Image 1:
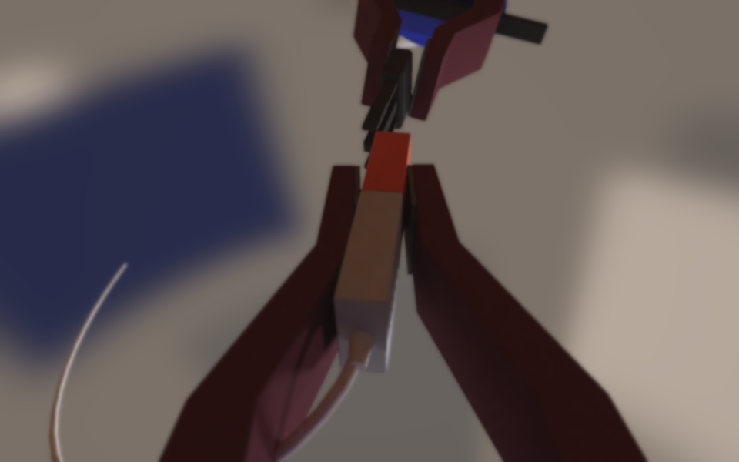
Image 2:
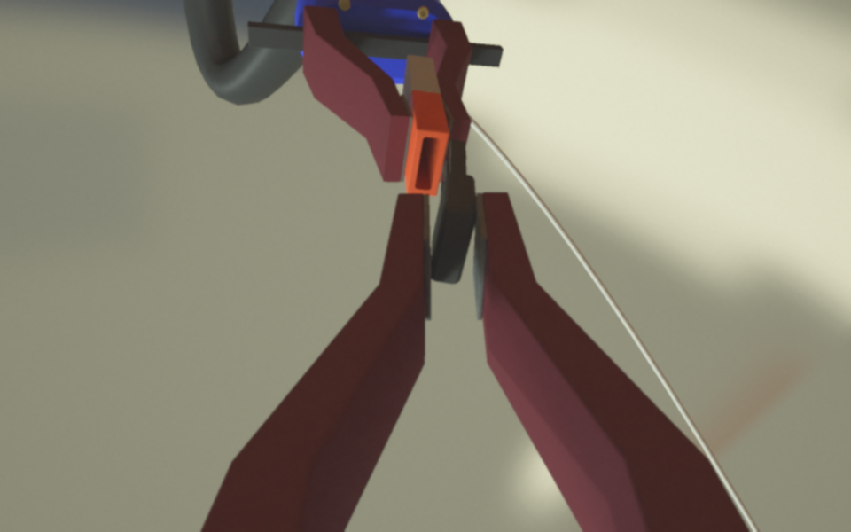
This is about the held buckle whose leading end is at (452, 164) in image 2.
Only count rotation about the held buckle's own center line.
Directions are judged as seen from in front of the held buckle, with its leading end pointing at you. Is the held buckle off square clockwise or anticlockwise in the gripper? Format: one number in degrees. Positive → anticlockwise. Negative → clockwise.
11

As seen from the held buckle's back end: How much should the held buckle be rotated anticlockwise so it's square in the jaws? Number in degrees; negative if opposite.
11

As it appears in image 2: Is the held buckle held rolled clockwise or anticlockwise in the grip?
clockwise

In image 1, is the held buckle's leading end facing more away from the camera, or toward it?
toward
